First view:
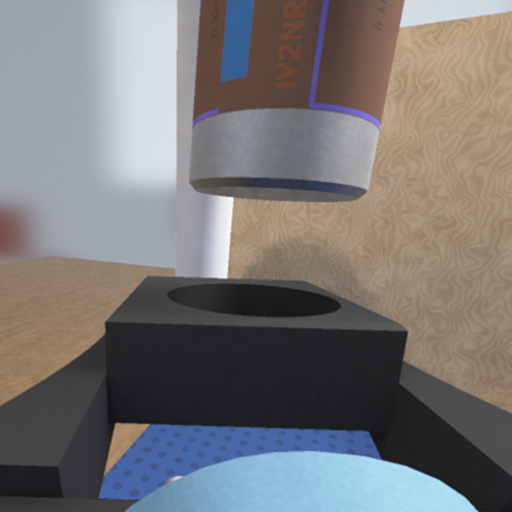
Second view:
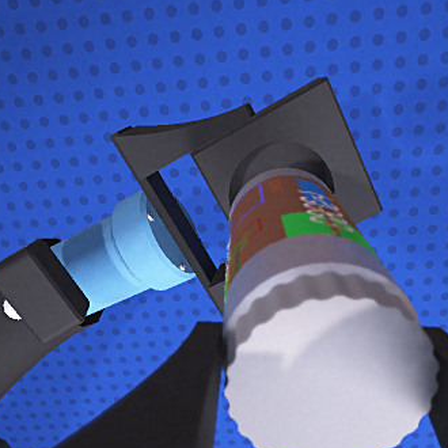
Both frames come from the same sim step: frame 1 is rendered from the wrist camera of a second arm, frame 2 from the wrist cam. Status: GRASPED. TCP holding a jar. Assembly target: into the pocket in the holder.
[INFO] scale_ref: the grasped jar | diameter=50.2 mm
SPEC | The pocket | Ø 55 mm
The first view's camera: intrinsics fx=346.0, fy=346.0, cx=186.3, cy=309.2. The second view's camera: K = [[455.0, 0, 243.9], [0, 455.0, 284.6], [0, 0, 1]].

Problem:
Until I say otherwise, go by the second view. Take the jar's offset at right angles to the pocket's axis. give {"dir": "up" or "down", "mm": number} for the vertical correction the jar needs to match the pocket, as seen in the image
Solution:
{"dir": "up", "mm": 5.2}
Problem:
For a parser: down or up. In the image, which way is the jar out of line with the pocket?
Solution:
down
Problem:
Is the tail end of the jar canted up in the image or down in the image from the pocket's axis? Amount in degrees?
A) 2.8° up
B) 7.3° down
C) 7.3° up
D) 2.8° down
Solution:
D
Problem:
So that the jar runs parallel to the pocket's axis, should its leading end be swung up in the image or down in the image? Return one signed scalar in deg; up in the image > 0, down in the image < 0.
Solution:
-2.8
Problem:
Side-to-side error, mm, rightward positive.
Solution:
-2.0 mm
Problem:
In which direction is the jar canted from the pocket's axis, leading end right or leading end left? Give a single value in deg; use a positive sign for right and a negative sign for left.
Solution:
0.4
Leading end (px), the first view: (272, 195)
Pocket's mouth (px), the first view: (250, 296)
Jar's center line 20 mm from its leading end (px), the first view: (282, 121)
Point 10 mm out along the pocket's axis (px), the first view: (252, 266)
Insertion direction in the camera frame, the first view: [-0.03, 0.97, 0.23]
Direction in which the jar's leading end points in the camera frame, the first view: [-0.07, 0.96, 0.26]
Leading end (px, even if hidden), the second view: (283, 222)
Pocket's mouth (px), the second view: (281, 196)
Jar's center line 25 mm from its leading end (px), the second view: (288, 241)
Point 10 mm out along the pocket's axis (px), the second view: (283, 200)
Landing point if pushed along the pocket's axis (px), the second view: (277, 206)
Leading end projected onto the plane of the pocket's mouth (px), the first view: (264, 299)
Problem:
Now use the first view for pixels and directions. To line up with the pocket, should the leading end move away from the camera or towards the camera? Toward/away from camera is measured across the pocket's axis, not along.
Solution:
Away
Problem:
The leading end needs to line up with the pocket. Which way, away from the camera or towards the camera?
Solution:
Away
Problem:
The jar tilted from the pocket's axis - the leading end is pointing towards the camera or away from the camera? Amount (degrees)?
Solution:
1.2° away
